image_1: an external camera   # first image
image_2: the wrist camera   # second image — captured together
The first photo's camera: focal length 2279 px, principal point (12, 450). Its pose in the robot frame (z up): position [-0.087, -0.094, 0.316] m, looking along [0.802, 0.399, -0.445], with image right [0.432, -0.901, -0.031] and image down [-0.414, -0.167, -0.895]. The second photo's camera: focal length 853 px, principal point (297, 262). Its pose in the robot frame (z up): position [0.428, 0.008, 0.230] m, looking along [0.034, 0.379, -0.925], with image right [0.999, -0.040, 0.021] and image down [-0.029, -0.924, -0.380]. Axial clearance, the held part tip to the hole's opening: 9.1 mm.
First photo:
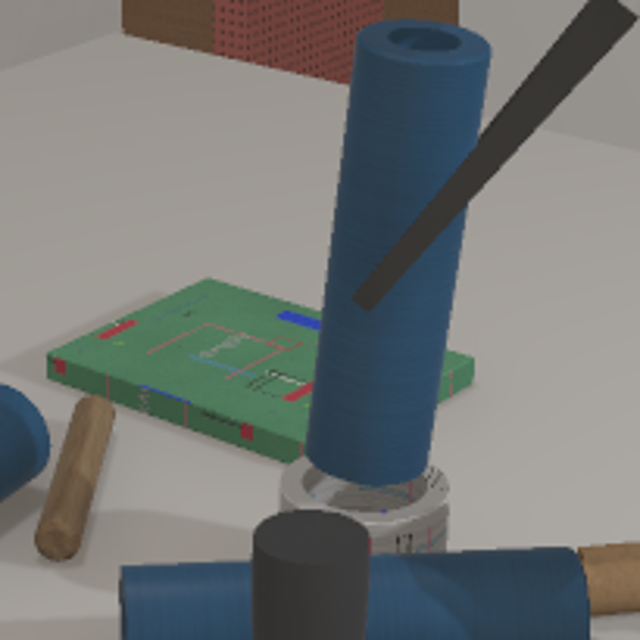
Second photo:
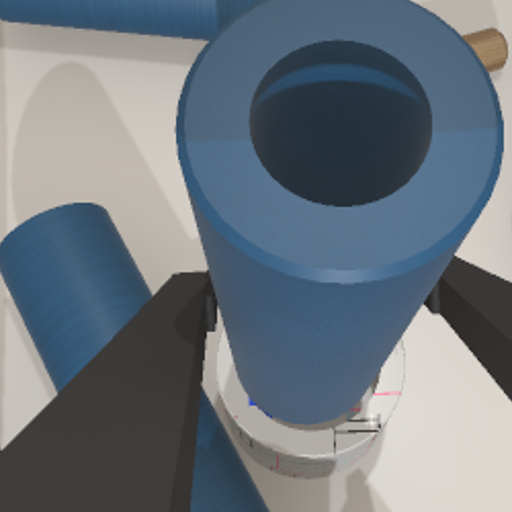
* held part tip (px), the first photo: (366, 455)
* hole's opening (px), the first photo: (364, 483)
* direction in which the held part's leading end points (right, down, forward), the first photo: [-0.05, 0.88, 0.48]
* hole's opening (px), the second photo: (310, 360)
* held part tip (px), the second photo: (305, 352)
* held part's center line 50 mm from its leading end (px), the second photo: (314, 294)
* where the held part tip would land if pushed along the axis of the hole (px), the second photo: (304, 362)
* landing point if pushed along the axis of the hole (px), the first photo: (364, 485)
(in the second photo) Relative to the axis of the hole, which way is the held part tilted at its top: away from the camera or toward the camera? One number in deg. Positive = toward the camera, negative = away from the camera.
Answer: 5.0
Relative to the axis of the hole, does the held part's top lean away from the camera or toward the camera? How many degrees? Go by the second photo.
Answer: toward, 5.0°
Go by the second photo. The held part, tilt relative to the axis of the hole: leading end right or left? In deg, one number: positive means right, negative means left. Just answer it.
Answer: -0.6
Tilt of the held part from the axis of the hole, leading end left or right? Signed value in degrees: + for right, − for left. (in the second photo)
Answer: -0.6
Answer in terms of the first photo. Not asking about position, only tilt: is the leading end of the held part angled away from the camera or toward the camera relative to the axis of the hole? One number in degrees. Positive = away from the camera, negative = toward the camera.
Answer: 1.6
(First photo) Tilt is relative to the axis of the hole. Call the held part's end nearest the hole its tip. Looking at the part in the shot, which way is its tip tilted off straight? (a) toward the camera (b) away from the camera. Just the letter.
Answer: b
